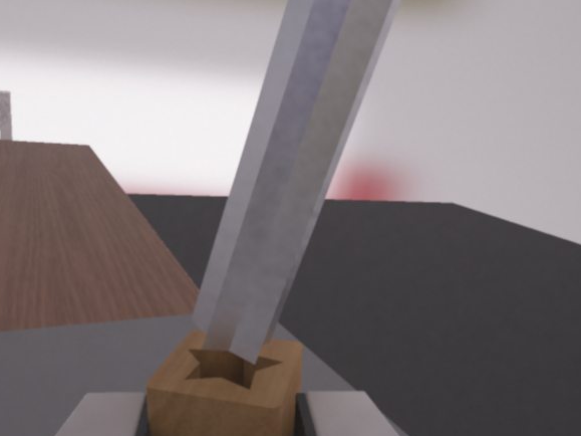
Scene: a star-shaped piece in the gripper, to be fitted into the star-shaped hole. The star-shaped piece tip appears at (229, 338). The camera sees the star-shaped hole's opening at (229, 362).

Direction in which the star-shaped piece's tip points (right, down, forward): [-0.27, 0.87, 0.40]
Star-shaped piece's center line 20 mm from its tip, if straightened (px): (229, 209)

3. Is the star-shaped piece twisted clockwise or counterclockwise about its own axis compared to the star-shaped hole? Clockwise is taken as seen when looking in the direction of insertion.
Counterclockwise

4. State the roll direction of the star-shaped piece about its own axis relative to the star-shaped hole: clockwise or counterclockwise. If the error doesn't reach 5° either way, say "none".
Counterclockwise

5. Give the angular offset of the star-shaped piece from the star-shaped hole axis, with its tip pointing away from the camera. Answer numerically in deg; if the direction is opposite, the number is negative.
+4.9

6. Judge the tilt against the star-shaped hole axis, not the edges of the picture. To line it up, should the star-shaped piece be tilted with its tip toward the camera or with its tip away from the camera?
Tilt it 4.9° with its tip toward the camera.

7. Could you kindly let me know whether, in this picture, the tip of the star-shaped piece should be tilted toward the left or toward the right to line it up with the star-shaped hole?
The tip should be tilted toward the right.
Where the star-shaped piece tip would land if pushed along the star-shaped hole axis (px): (230, 362)
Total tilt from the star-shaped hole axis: 17.5°
